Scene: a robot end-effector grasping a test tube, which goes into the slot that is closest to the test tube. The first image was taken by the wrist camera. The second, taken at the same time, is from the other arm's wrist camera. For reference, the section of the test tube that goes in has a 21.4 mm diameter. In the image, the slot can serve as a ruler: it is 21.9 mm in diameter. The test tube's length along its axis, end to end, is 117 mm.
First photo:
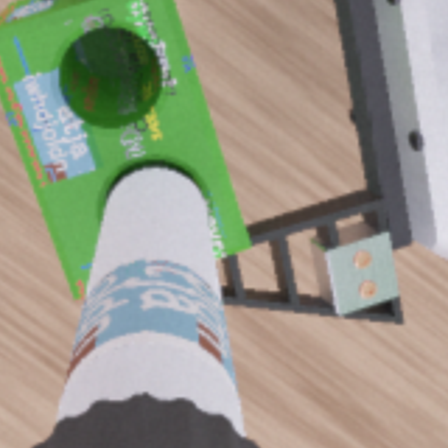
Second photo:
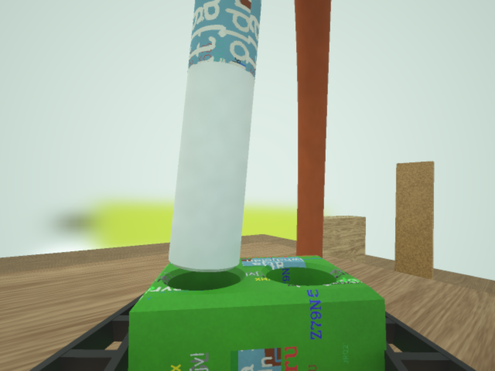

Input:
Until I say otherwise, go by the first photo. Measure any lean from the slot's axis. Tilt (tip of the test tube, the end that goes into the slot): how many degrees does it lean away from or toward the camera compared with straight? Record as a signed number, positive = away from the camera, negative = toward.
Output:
5°
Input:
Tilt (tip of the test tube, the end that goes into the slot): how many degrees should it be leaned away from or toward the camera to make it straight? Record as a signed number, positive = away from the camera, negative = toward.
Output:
-5°
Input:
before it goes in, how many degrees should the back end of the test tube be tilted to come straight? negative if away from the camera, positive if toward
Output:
-5°
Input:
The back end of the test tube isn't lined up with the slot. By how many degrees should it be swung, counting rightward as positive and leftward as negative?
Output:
+2°
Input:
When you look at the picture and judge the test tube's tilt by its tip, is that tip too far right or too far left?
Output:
The tip is too far right.
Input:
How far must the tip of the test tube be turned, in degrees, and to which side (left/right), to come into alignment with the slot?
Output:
2 degrees, left
